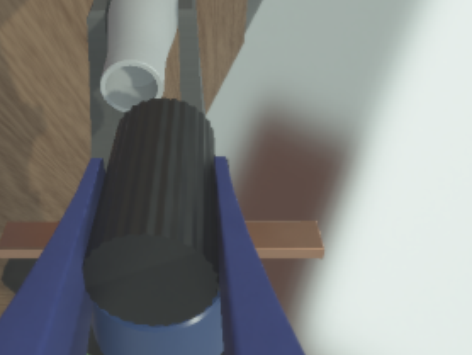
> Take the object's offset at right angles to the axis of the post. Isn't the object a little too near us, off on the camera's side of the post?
No
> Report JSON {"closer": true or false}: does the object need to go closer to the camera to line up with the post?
{"closer": true}
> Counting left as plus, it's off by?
-8.4 mm
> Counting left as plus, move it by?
8.4 mm
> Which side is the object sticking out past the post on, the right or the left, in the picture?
right
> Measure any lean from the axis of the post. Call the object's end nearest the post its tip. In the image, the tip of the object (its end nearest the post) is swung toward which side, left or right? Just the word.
right
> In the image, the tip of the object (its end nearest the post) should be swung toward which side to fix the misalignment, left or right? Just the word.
left
